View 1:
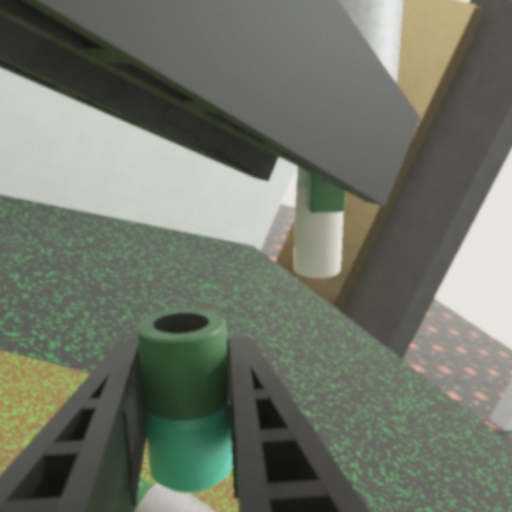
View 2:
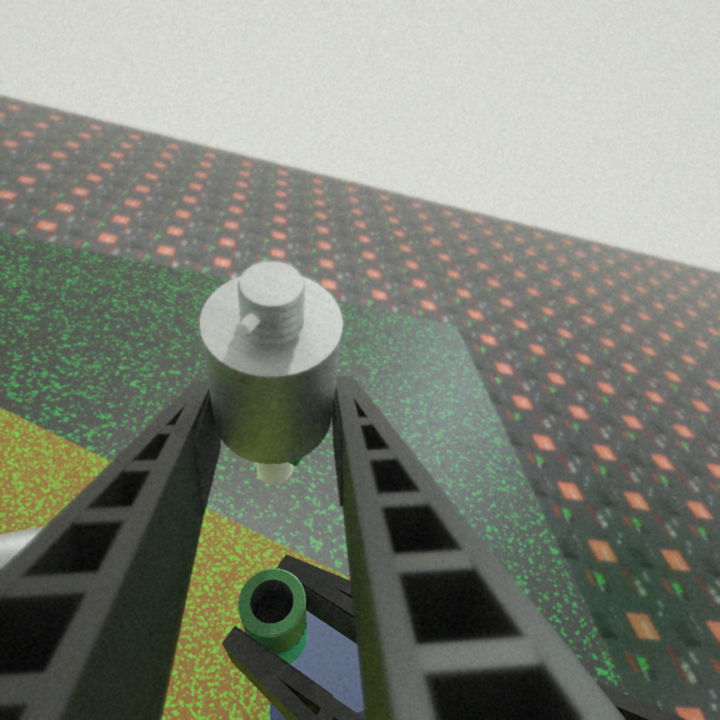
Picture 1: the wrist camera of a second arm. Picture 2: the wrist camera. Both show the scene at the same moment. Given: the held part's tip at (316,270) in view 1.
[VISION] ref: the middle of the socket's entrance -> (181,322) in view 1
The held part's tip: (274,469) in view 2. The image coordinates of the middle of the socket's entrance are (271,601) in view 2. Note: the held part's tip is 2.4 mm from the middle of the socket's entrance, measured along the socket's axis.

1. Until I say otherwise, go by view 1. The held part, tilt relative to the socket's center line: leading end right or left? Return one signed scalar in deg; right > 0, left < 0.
-1.6

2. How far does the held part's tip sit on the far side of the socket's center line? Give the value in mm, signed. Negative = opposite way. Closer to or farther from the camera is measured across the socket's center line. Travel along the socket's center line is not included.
19

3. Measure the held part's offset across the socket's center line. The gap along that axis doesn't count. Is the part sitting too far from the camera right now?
Yes

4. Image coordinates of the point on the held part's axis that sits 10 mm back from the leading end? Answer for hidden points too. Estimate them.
(318,220)

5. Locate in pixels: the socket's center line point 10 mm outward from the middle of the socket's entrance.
(177,266)

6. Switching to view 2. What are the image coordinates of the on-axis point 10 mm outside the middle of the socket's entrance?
(269,586)

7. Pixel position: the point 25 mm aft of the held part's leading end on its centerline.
(273,413)

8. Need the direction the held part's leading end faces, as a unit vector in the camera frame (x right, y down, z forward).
[-0.10, 0.62, 0.78]

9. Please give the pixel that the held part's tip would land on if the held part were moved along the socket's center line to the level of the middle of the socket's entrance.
(275,474)

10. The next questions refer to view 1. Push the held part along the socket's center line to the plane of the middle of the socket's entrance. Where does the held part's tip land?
(316,282)

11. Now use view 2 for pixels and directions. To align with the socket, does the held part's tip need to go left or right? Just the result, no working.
left

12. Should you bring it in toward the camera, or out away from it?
In toward the camera

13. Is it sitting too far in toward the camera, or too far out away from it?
Too far out away from it
